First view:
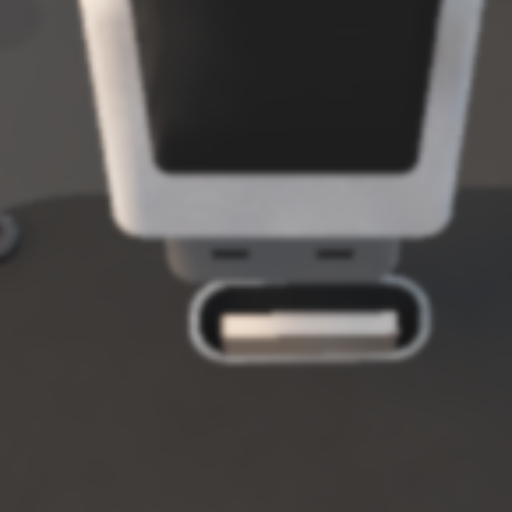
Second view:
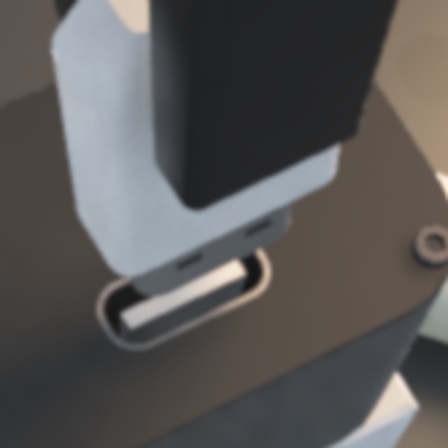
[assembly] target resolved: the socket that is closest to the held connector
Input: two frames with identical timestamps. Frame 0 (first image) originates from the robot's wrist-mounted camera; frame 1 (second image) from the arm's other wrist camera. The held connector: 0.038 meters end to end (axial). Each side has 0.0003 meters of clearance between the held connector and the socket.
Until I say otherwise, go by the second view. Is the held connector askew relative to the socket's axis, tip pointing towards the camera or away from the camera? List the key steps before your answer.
If it were straight, the held connector would be seen about 28° from end-on
It's seen about 33° from end-on
Its back end leans 33 - 28 = 5° away from the camera, so its tip points towards the camera
Answer: Towards

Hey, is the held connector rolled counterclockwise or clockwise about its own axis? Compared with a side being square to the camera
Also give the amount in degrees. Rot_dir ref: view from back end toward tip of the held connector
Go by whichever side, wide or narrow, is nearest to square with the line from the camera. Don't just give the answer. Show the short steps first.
Across its tip, its midline runs from [130, 281] to [282, 207]
Square to the camera, that would run from [119, 243] to [294, 244]
So it's rolled about 30° counterclockwise
Answer: 30 deg counterclockwise

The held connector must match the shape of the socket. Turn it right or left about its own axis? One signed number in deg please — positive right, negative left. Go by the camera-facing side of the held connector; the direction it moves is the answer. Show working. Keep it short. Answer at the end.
Across its tip, its midline runs from [130, 281] to [282, 207]
Matched to the socket, that would run from [130, 281] to [282, 207]
So it's rolled about 0°
Answer: 0

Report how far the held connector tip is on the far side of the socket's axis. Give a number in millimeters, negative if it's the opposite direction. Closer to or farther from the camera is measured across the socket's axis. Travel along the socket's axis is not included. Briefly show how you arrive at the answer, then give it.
The second view: tip at [207, 243], socket at [184, 289]
The first view: tip at [282, 248], socket at [309, 318]
Let g be the gap along the axis, d the offset away from the second view's camera, and s the offset to the right in the second view
s ≈ 1.6 mm
In the second view it looks 4.9 mm out along the axis: 0.44 g + 0.9 d - 0.01 s = 4.9
In the first view it looks 5.4 mm out along the axis: 0.6 g - 0.63 d + 0.5 s = 5.4
Solving: g = 8.9 mm, d = 1.1 mm
Answer: 1.1

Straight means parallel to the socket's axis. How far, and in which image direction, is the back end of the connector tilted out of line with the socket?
5° to the left

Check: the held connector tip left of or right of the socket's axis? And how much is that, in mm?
1.6 mm right

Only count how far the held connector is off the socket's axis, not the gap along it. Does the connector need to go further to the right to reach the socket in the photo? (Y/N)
N
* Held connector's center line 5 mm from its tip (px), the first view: [282, 211]
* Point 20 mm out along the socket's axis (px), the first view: [305, 148]
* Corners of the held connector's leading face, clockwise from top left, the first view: [169, 211], [396, 211], [398, 285], [167, 285]
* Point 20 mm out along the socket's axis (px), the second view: [198, 194]
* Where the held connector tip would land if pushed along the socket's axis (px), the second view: [200, 283]
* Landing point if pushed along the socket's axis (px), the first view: [285, 318]

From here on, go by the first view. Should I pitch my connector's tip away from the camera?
No.

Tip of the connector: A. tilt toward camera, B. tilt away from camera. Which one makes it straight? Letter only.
A
